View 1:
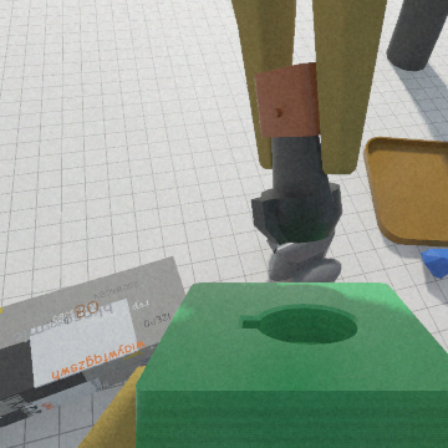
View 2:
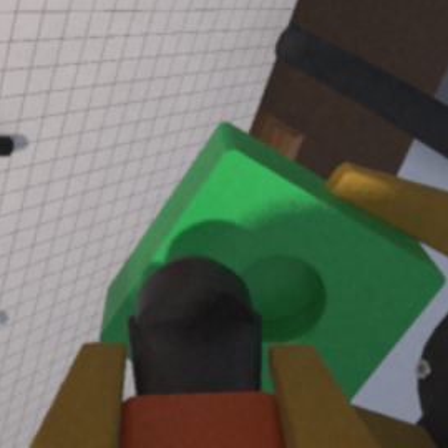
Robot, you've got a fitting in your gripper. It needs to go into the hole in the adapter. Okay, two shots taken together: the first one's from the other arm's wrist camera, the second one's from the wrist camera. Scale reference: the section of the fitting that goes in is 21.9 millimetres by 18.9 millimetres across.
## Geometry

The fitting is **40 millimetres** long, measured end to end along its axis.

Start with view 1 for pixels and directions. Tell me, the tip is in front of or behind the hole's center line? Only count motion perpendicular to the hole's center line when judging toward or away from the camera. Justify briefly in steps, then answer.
View 1: tip at (305, 234), hole at (307, 321)
View 2: tip at (192, 285), hole at (278, 302)
Let g be the gap along the axis, d the offset away from view 1's camera, and s the offset to the right in view 1
s ≈ -0.5 mm
In view 1 it looks 19.7 mm out along the axis: 0.93 g + 0.36 d = 19.7
In view 2 it looks -5.9 mm out along the axis: 0.59 g - 0.64 d - 0.49 s = -5.9
Solving: g = 12.9 mm, d = 21.5 mm
Answer: Behind
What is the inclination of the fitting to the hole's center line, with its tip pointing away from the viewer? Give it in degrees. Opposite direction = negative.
5
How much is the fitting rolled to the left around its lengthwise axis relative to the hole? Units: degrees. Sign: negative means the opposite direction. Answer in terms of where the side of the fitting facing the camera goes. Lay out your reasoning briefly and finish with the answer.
Across its tip, its midline runs from (279, 242) to (328, 227)
Matched to the hole, that would run from (273, 238) to (336, 230)
So it's rolled about 34° to the right
Answer: -34
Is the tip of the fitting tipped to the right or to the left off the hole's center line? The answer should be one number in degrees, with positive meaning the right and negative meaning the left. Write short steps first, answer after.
Tip at (305, 234)
30 mm back along its center line: (291, 110)
If it were straight, that would be at (305, 109)
The difference has a component of 13.8 px to the left
At about 4.22 px/mm, that's 13.8 / 4.22 = 3.3 mm
Its tail end leans asin(3.3 / 30) = 6° that way, so its tip points to the right
Answer: 6
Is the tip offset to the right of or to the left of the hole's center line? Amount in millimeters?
0.5 mm left
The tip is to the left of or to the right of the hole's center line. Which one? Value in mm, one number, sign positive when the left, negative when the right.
0.5
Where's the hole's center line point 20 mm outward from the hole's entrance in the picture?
(307, 219)
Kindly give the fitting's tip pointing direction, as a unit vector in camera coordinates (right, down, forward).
[0.12, 0.99, 0.09]
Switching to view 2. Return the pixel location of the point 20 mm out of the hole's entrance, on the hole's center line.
(299, 377)
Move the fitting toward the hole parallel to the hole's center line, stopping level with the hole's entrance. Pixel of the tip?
(190, 245)
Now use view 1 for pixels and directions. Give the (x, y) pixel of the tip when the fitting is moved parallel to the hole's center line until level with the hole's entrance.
(305, 288)
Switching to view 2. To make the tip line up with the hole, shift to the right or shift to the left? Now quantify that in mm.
14.9 mm right
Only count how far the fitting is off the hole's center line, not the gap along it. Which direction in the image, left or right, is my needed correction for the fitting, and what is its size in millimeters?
Right, 14.9 mm
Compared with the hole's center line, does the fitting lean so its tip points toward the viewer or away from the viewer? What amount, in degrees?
8 deg toward
